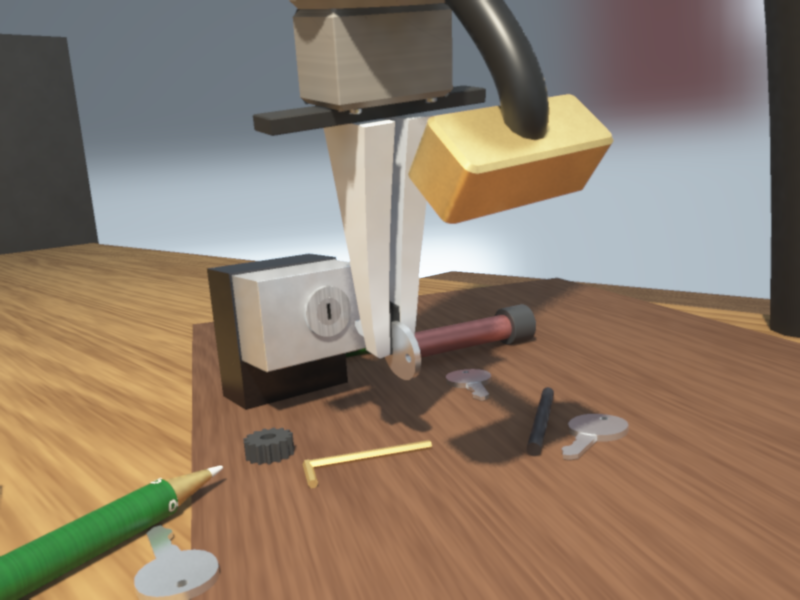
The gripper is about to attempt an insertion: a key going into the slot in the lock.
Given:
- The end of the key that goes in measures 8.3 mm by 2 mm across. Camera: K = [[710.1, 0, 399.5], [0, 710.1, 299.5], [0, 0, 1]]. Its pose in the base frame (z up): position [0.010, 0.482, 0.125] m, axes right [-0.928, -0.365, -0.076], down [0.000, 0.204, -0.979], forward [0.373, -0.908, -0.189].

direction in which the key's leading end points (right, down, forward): [-0.57, -0.31, 0.76]
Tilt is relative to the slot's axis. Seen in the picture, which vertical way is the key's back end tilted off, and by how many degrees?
Down, 11°
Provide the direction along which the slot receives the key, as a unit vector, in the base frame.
[0.83, -0.56, 0.00]
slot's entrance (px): [328, 311]
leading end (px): [356, 322]
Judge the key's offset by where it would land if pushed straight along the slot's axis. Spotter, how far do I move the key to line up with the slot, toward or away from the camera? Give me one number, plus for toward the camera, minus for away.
-4 mm
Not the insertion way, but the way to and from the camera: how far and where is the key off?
4 mm too close to the camera
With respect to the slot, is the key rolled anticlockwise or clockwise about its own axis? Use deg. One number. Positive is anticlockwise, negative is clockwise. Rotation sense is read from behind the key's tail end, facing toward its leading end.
6
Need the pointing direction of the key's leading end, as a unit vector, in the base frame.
[0.82, -0.54, 0.20]
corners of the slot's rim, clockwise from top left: [326, 303], [330, 302], [331, 319], [327, 320]
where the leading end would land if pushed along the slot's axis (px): [321, 313]
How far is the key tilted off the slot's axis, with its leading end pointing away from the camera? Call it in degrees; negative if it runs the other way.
-5
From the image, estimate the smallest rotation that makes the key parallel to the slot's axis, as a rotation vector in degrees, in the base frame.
[6, 10, 0]
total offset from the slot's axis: 4 mm
